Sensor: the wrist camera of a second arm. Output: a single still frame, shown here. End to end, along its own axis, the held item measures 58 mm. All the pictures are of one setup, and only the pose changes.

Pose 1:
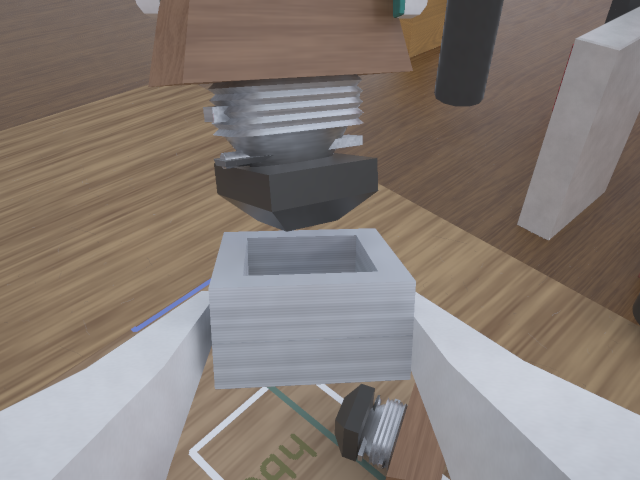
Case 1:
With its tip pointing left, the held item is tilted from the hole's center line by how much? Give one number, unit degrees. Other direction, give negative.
-3
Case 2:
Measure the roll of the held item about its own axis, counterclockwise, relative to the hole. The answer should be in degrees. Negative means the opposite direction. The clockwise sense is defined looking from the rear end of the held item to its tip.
+28
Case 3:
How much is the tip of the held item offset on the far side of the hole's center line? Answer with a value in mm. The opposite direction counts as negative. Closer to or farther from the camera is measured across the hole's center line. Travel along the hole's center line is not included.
-0.4
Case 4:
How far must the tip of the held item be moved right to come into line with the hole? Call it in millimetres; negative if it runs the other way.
+2.2
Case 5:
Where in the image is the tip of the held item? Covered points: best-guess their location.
(297, 220)
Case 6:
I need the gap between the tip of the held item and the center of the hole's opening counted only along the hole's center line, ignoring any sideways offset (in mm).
8.5 mm

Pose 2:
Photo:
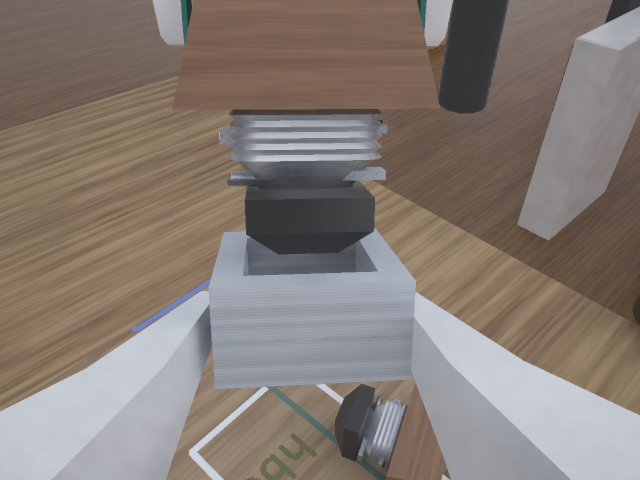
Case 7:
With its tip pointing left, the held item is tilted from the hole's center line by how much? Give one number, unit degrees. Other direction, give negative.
0
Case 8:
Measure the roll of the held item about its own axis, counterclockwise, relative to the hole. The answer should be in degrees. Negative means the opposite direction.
0
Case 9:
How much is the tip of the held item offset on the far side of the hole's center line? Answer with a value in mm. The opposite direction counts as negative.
0.0
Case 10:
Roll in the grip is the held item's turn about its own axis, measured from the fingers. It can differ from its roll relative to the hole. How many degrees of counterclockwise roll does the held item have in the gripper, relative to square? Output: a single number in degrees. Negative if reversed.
0
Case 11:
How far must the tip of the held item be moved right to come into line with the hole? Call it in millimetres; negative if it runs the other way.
0.0
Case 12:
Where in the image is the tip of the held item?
(306, 245)
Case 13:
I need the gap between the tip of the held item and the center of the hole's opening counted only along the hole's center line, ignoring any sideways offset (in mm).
2.1 mm

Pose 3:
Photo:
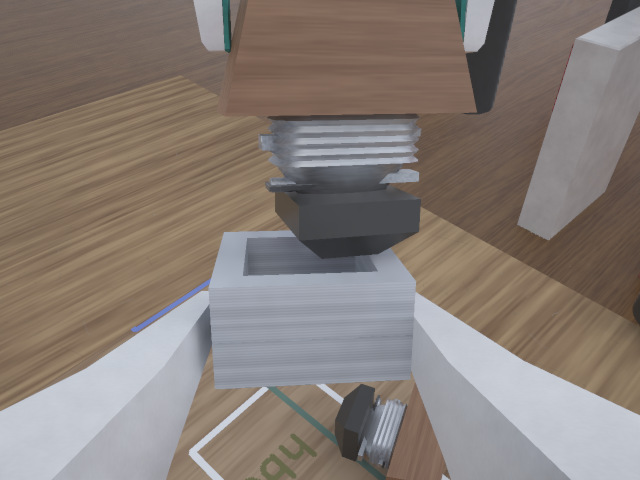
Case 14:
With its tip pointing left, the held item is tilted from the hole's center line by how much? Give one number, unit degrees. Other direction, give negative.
0
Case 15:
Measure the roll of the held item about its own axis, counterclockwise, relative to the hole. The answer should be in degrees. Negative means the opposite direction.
+10
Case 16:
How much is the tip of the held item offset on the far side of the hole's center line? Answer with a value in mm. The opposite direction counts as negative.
+1.3
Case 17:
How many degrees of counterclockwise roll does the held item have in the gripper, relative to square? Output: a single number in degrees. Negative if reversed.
+10
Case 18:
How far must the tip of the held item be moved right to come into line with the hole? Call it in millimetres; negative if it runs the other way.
-8.8
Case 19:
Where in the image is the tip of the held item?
(341, 248)
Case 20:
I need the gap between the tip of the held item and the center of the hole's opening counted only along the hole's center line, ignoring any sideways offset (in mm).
1.0 mm

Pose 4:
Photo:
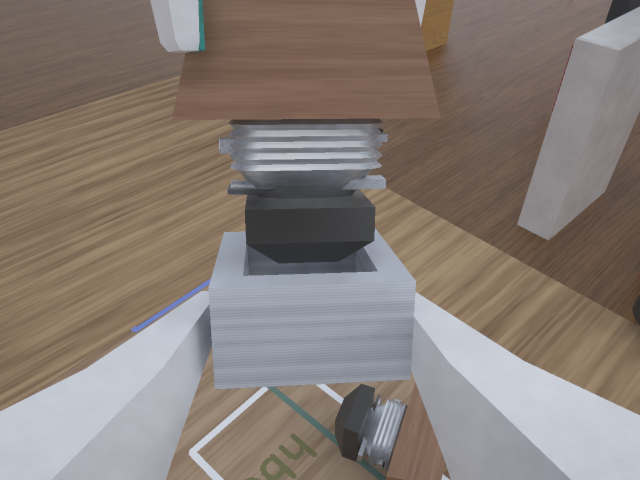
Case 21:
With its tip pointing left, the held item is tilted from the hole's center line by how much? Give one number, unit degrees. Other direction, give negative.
0
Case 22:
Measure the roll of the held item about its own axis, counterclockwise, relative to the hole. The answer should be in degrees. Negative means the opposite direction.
0
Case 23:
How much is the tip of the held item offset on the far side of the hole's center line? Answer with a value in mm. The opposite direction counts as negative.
-0.8
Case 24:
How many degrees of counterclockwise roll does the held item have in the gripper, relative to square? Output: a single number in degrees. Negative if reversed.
-28
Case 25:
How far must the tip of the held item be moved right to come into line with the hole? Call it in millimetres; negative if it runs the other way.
0.0
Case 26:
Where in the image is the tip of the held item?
(306, 253)
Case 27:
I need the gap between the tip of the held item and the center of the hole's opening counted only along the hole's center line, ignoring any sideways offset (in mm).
0.2 mm

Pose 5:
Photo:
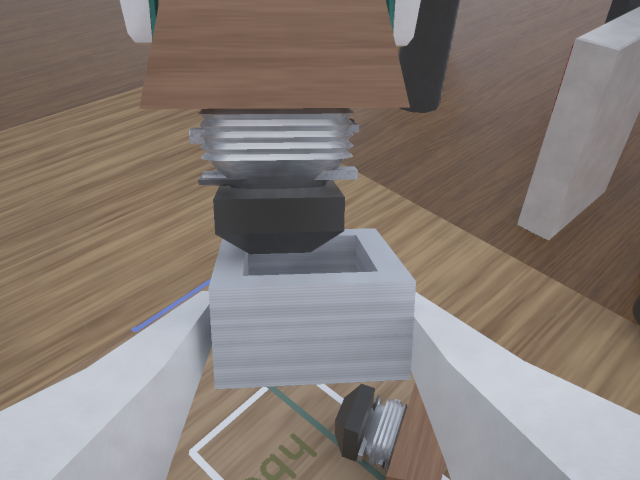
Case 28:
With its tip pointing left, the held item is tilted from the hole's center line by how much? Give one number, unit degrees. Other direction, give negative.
0
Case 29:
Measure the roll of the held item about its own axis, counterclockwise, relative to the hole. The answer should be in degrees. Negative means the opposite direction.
0
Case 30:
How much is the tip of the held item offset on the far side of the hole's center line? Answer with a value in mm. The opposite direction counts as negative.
-0.2
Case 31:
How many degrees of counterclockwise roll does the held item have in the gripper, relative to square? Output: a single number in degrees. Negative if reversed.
-5
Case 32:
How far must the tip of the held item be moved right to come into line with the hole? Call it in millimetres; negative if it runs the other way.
+6.6
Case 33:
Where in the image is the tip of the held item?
(279, 244)
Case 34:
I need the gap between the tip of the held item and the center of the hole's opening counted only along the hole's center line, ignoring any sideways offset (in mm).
2.3 mm
